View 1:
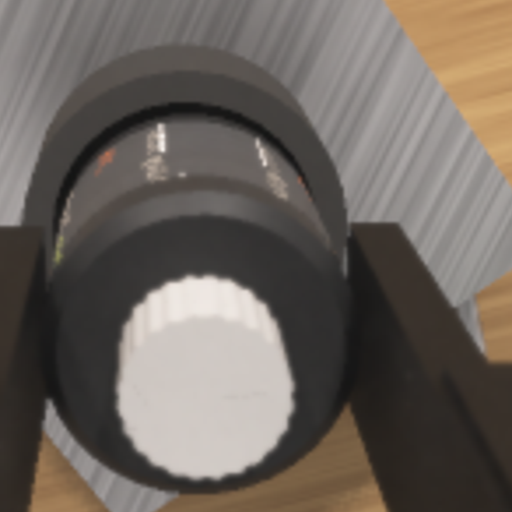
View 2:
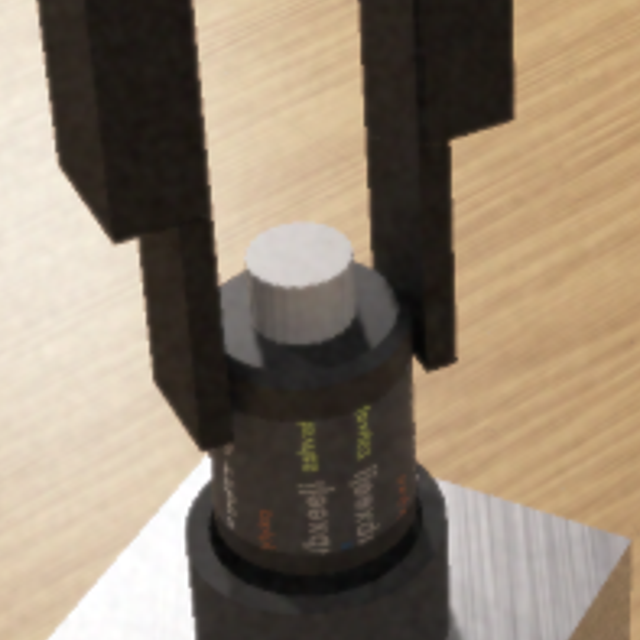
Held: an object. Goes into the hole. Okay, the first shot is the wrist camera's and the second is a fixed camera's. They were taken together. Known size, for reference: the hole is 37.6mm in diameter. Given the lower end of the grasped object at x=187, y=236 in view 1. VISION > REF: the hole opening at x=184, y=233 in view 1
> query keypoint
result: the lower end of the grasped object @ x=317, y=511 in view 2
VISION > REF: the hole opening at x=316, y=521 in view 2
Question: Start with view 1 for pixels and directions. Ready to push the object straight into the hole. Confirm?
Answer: Yes. It's lined up and straight, so slide it straight in.
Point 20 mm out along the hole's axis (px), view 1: x=189, y=277
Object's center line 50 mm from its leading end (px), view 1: x=202, y=371
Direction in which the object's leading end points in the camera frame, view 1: [-0.01, -0.27, 0.96]
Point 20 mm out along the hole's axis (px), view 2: x=309, y=434
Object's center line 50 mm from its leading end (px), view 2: x=301, y=287
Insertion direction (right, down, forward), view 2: [-0.02, 0.83, 0.55]
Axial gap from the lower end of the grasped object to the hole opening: 2 mm
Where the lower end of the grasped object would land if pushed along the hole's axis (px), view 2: x=317, y=519
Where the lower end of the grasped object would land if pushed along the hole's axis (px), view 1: x=187, y=232
